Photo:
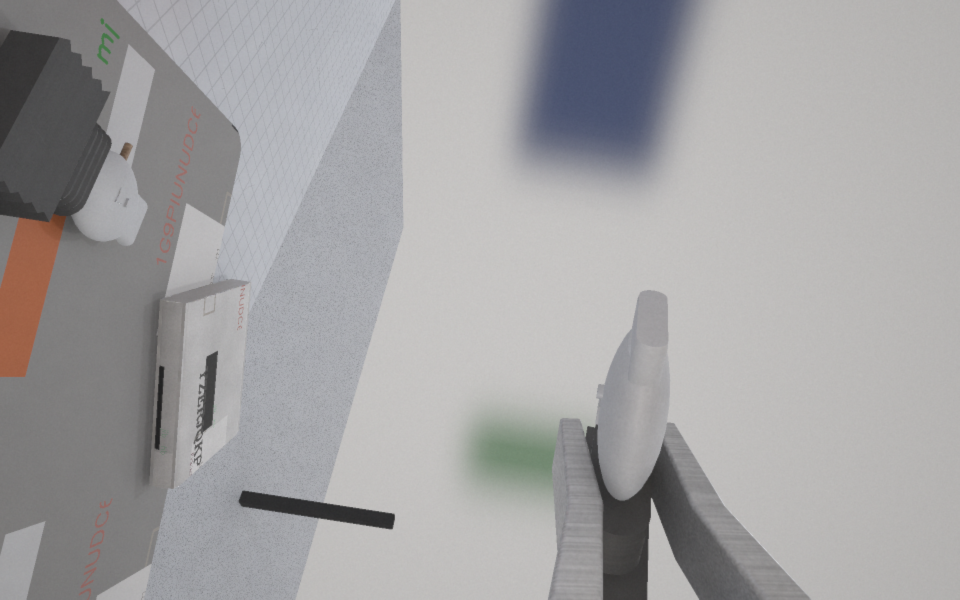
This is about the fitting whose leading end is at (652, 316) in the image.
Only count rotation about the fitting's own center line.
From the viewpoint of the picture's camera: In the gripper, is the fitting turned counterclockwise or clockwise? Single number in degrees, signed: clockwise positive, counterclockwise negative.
16
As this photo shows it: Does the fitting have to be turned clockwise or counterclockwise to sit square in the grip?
counterclockwise
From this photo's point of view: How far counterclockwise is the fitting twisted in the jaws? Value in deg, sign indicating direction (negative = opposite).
-16
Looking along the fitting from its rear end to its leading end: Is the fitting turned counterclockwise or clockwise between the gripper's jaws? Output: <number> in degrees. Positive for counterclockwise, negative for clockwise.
16
